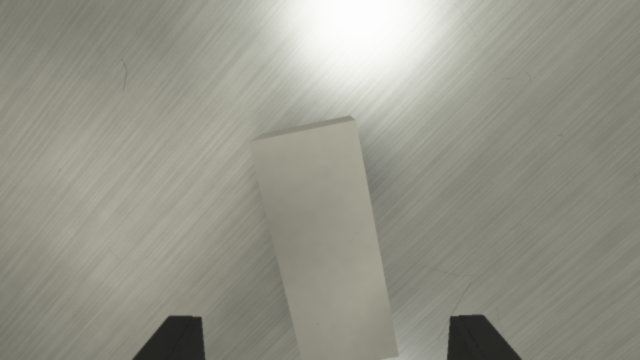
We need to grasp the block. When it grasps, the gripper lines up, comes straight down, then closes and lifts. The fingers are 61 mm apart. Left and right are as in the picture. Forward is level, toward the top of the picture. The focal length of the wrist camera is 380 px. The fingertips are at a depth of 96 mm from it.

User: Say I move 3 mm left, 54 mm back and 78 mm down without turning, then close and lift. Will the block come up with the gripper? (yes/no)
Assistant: no

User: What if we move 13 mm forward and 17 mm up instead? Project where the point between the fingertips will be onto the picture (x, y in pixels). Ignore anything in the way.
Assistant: [326, 350]
